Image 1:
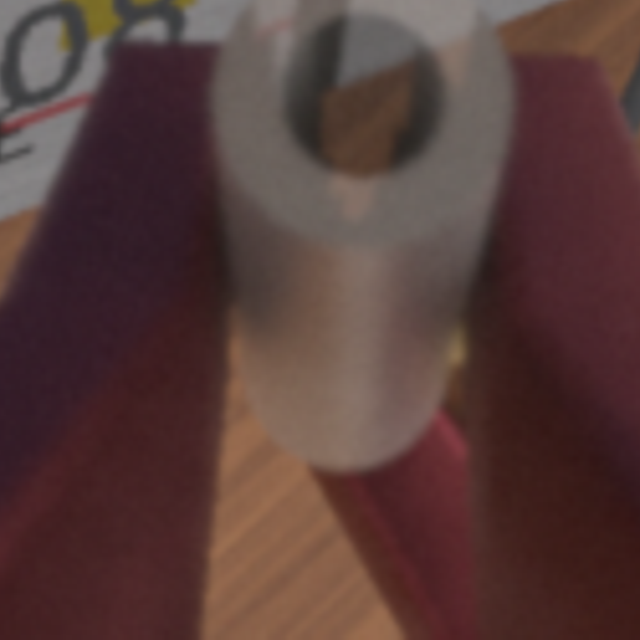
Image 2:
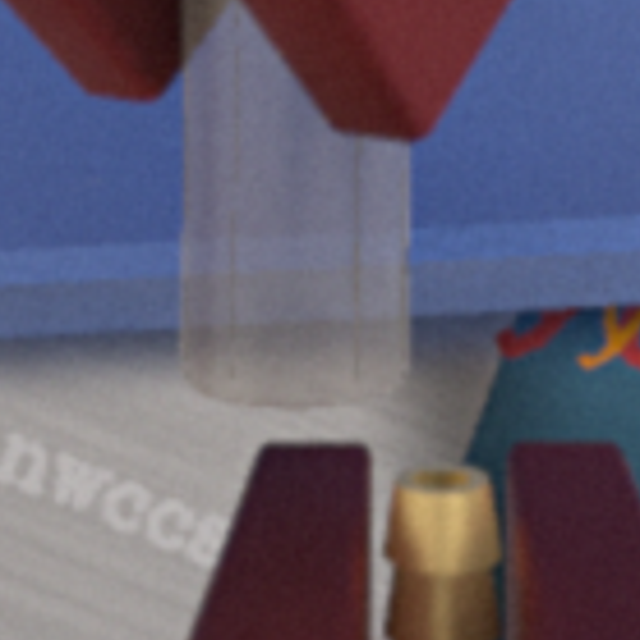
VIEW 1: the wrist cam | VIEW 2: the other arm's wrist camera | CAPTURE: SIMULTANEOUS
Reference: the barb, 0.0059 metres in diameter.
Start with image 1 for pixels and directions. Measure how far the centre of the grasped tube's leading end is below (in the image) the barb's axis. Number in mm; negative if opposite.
2.7
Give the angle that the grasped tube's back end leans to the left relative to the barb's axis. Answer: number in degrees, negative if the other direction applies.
-1
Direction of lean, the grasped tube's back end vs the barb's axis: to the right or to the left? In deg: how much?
right, 1°
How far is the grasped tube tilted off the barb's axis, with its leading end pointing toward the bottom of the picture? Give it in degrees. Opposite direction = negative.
0
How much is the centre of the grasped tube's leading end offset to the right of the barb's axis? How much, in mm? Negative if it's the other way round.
-7.2
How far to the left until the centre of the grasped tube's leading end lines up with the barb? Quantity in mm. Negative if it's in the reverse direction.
-7.2
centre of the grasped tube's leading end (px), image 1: (344, 358)
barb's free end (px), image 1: (471, 324)
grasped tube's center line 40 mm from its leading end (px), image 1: (359, 142)
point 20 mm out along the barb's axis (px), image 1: (487, 231)
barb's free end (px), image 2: (441, 479)
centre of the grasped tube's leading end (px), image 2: (293, 377)
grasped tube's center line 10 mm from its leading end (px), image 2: (296, 179)
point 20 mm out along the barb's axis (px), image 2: (441, 72)
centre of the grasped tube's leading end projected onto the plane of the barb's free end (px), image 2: (294, 464)
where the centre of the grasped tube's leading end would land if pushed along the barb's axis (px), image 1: (344, 375)
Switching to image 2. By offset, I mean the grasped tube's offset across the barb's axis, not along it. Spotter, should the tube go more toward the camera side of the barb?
Yes
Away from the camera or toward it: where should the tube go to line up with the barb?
Toward it
